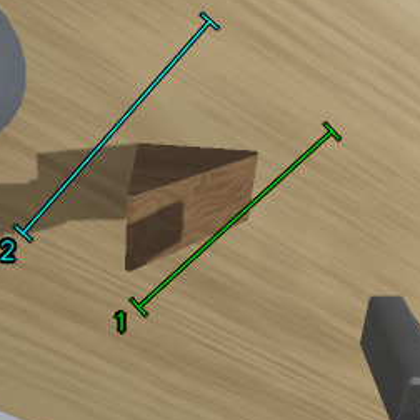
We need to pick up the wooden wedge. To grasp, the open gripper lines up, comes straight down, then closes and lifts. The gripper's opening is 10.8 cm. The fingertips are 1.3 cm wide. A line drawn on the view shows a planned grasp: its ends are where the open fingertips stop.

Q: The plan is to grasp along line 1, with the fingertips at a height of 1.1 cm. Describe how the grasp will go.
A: It slips out of the fingers as they lift.
